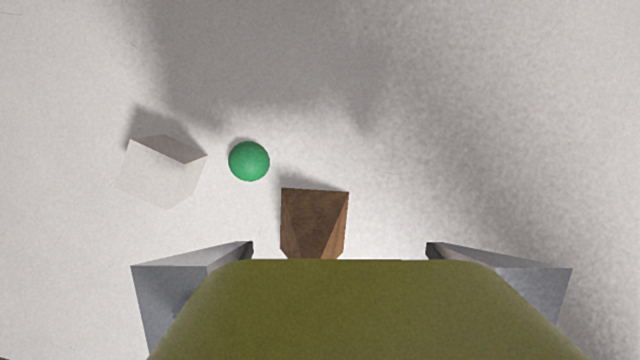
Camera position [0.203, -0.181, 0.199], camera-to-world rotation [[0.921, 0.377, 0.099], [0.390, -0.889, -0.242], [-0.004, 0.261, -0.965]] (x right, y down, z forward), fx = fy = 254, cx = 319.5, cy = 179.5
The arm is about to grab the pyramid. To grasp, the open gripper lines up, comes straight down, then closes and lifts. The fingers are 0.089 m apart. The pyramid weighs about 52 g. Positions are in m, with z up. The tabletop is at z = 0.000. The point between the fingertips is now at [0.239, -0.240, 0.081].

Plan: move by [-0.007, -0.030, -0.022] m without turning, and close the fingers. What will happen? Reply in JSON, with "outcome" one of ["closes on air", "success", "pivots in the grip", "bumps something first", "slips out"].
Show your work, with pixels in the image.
Open fingertips: [237, 263] and [378, 264]
Their height above the table: 0.059 m
Way in: clear.
The fingers overlap it by 0.008 m from their tips.
Width at the pads: 0.015 m
Once gripped, the pads press on it about 20° from head-on.
Weight: about 52 g
Center of mass: [312, 232], 0.003 m horizontally from the middle of where it's gripped
The pads can hold that.
Answer: {"outcome": "success"}

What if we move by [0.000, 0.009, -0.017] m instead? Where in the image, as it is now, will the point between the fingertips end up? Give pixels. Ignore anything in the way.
[343, 219]

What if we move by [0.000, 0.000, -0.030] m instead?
[336, 222]

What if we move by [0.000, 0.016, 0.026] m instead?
[360, 248]

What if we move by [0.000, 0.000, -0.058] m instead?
[333, 206]

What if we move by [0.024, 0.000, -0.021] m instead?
[372, 242]

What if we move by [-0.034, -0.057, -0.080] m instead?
[270, 240]
